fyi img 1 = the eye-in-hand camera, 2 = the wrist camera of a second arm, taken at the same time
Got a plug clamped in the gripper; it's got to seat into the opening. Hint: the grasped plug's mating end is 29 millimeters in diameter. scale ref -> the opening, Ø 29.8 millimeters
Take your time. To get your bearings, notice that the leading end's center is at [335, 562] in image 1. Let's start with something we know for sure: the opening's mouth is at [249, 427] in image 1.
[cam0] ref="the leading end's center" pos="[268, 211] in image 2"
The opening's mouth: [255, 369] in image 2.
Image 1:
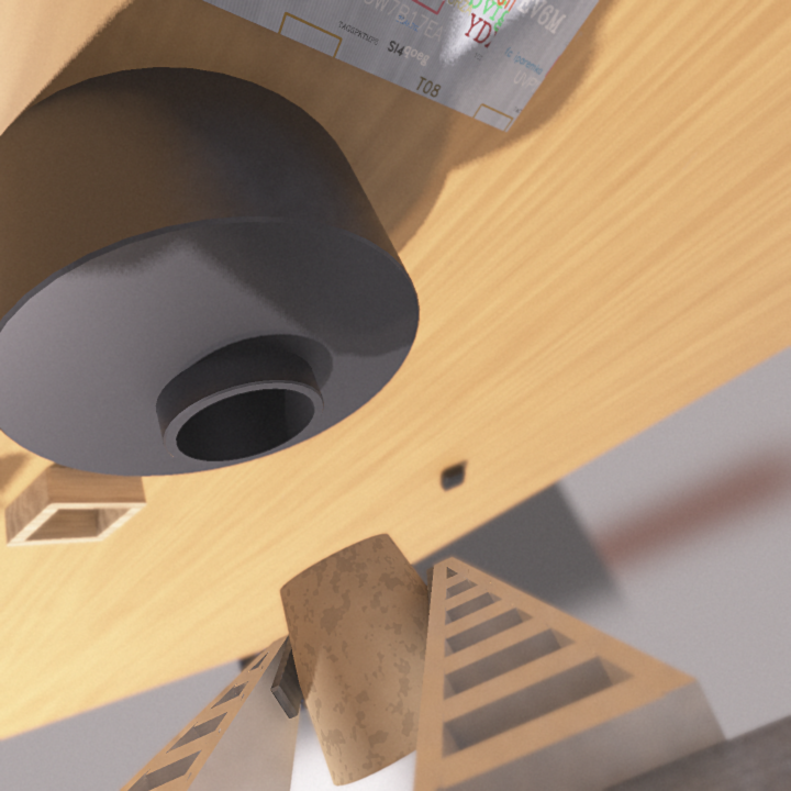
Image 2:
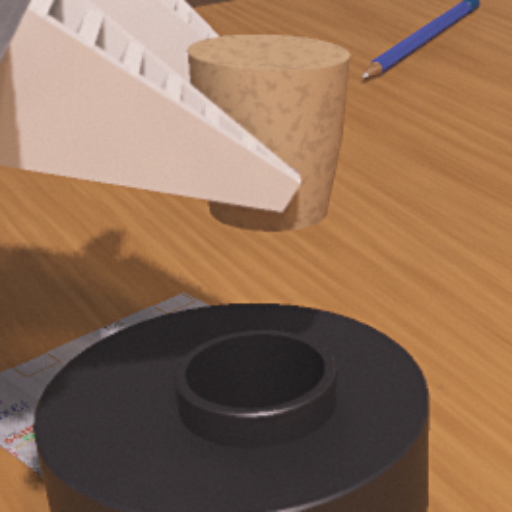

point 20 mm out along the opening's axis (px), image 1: [274, 512]
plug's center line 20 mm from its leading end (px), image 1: [381, 663]
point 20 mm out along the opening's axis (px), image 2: [248, 286]
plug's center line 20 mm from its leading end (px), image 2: [269, 113]
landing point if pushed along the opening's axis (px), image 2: [278, 351]
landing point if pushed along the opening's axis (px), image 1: [287, 420]
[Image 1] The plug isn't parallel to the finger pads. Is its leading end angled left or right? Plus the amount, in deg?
4.5° left
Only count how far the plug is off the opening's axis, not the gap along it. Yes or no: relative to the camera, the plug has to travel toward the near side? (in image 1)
Yes
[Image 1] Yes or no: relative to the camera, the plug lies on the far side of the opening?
Yes
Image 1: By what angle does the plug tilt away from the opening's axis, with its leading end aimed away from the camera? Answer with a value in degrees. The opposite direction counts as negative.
-2.0
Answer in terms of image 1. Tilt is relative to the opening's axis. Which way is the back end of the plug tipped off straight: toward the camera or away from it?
The back end is tipped away from the camera.
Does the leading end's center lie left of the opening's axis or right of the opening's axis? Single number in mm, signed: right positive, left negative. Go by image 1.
8
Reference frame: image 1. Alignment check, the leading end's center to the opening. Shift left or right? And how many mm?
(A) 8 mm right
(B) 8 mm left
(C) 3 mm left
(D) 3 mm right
B
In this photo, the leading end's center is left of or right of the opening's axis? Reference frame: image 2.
right
